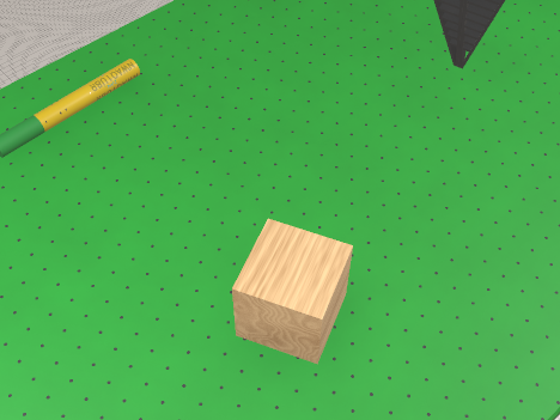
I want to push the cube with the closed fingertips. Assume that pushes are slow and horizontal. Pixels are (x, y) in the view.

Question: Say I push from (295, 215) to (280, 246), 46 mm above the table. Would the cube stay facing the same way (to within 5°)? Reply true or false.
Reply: false
